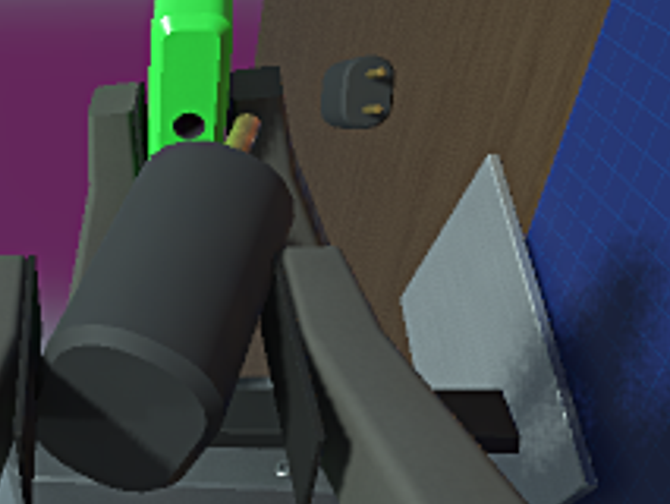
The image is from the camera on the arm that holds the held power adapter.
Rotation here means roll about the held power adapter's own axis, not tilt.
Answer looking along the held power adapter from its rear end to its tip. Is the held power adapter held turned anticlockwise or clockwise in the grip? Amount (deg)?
Clockwise, 17 degrees
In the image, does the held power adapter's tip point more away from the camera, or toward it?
Away
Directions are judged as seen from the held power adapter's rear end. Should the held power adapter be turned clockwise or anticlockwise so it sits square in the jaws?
Anticlockwise
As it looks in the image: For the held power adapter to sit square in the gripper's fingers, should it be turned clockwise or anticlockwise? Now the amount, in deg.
Anticlockwise, 17 degrees
